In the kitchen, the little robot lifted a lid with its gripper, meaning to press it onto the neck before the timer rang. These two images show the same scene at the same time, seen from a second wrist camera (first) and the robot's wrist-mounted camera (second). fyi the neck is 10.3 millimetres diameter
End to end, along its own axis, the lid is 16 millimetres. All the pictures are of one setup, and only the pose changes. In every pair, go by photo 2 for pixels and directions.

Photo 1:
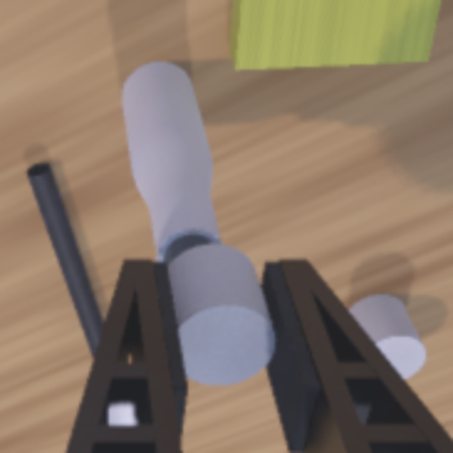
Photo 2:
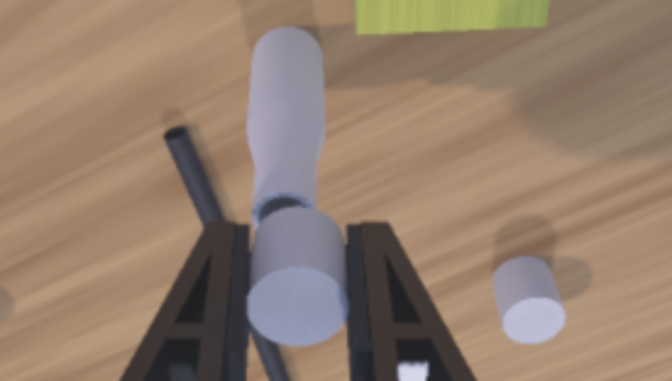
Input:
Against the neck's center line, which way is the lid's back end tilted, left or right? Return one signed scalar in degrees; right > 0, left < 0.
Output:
-1
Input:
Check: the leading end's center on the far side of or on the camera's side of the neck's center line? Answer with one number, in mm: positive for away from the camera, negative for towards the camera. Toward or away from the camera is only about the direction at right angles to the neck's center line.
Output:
1.1
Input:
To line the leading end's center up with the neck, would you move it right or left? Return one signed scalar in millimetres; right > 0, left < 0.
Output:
-2.3
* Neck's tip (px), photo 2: (284,218)
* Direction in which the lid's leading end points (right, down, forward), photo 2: [0.01, -0.59, 0.81]

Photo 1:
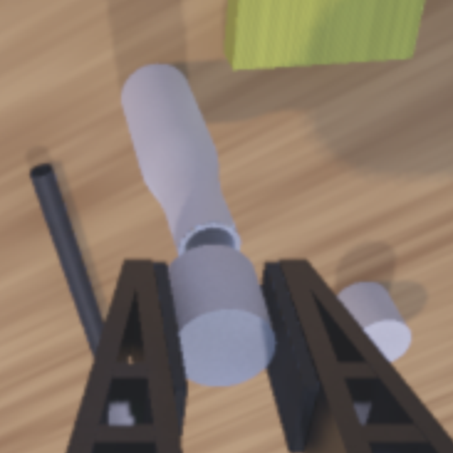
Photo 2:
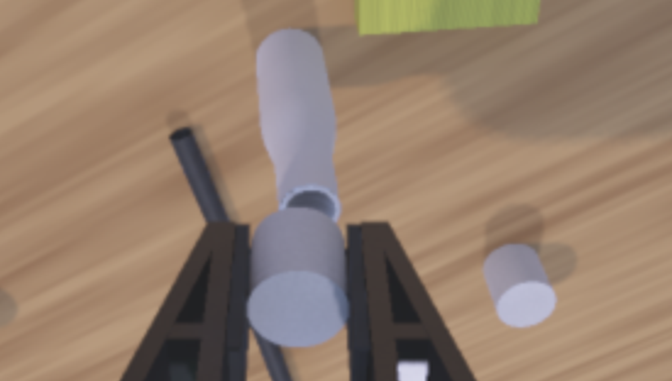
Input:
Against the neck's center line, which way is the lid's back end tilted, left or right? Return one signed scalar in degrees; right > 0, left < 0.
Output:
-4
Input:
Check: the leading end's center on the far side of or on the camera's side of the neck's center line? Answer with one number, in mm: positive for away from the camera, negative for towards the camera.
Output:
-2.3
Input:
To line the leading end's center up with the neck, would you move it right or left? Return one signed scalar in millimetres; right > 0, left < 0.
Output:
2.6
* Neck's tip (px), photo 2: (310,211)
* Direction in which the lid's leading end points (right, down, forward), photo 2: [0.00, -0.61, 0.79]

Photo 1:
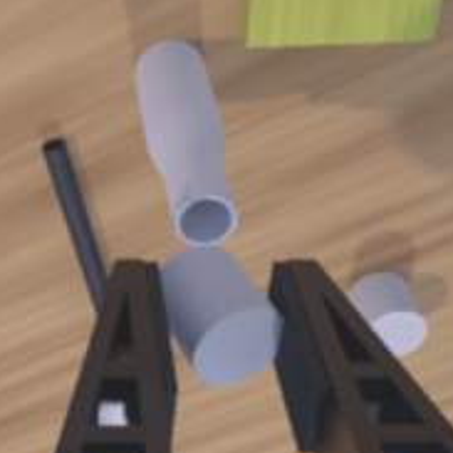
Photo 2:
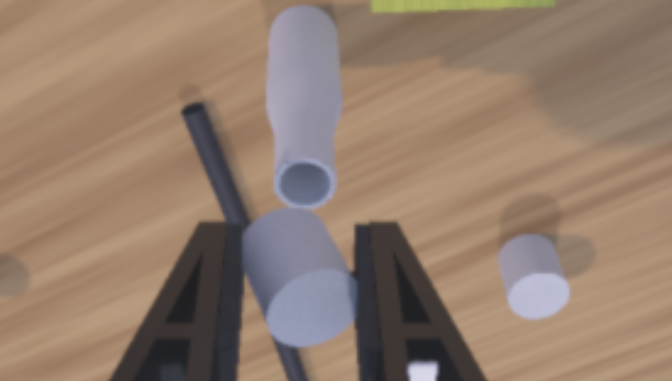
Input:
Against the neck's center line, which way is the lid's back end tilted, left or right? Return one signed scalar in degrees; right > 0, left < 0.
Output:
18
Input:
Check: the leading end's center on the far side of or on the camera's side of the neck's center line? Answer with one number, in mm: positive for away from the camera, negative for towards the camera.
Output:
2.1
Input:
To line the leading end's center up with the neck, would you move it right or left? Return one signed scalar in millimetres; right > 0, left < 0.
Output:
3.5
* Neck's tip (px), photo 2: (304,184)
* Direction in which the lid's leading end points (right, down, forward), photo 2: [-0.31, -0.60, 0.73]

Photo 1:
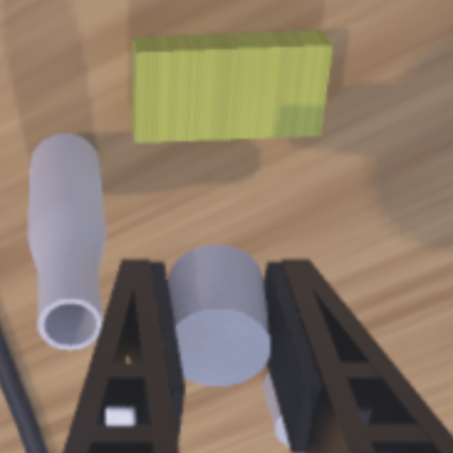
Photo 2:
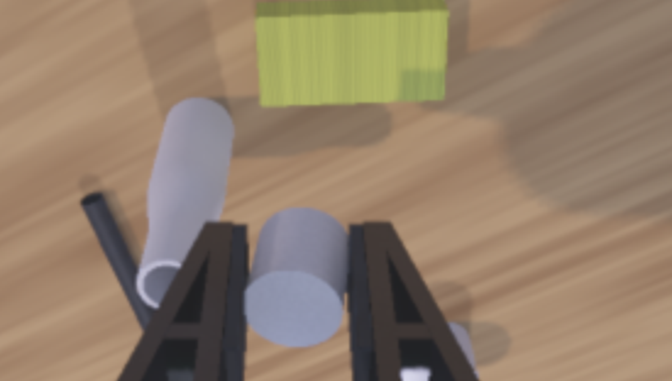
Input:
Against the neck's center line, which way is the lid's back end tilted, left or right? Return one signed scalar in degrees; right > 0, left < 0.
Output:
-6
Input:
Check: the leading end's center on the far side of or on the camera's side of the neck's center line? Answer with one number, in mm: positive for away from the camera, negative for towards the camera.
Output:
-11.9
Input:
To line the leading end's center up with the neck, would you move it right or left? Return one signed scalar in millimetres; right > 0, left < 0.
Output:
-20.6
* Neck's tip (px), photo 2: (168,286)
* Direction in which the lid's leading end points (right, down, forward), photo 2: [0.12, -0.61, 0.78]

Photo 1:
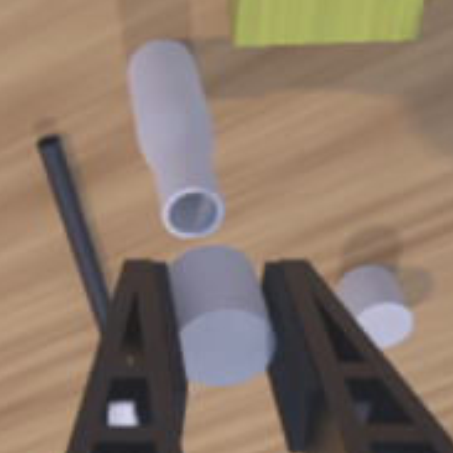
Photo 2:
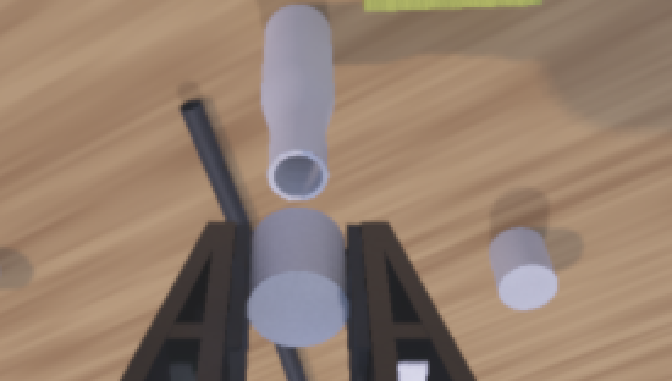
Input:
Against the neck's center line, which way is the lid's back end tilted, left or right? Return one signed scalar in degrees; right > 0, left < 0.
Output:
0
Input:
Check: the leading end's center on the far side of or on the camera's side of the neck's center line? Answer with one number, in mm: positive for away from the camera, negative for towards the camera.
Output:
0.0
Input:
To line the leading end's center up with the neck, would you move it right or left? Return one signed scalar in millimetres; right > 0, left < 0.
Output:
0.0
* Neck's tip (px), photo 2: (298,176)
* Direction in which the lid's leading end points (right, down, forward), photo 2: [0.00, -0.61, 0.79]

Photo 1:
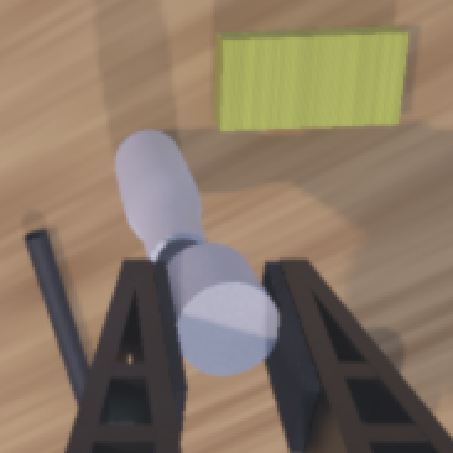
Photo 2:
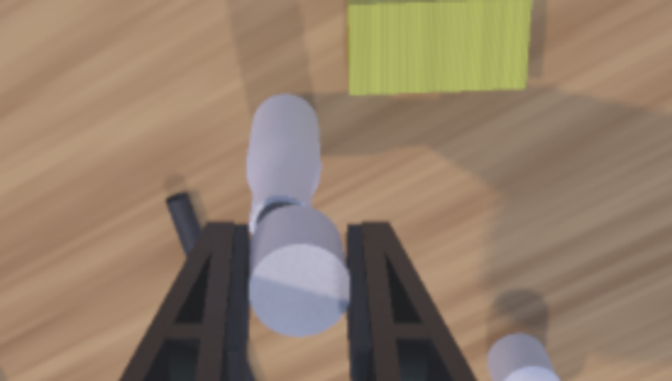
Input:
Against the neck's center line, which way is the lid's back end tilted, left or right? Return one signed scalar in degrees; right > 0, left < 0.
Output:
2
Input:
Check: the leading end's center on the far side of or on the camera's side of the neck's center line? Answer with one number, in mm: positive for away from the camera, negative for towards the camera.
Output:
-0.1
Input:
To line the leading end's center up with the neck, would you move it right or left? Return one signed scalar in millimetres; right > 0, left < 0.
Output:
-2.4
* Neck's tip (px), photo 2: (281,224)
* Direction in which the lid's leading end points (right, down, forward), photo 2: [-0.04, -0.40, 0.92]
